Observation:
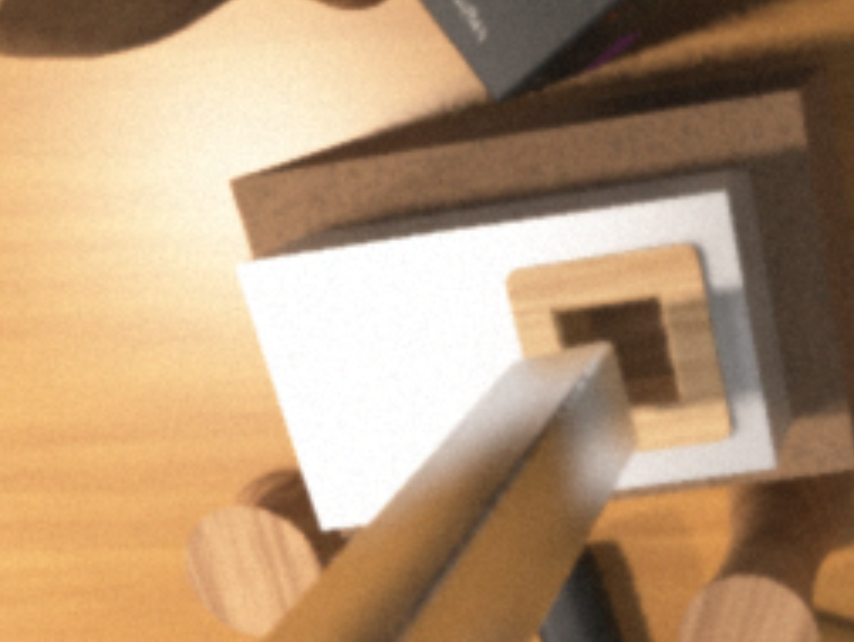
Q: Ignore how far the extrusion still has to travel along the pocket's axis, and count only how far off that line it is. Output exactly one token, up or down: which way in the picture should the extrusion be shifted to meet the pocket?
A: up

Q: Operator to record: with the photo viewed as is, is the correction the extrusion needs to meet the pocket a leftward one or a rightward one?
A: Rightward

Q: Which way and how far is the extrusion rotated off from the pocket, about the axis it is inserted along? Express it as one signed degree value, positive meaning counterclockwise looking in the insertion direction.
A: +3°

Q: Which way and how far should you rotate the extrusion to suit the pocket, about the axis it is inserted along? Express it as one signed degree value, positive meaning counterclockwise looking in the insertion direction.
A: -3°

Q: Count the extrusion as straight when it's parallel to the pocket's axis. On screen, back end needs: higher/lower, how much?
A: Higher, 2°

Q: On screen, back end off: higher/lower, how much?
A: Lower, 2°

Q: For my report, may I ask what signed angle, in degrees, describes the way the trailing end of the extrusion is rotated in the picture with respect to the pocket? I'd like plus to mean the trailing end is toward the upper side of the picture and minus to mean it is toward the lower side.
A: -2°
